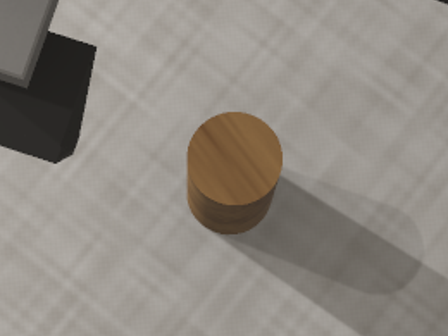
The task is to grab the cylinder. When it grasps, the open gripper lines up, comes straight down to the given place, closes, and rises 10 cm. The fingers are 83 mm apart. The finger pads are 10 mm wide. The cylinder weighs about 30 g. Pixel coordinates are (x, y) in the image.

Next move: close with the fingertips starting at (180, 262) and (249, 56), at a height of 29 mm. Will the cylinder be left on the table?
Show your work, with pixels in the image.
Way in: clear.
The fingers overlap it by 27 mm from their tips.
Width at the pads: 32 mm
Once gripped, the pads press on it about 10° from head-on.
Weight: about 30 g
Center of mass: (231, 176), 8 mm horizontally from the middle of where it's gripped
The pads can hold that.
Answer: No
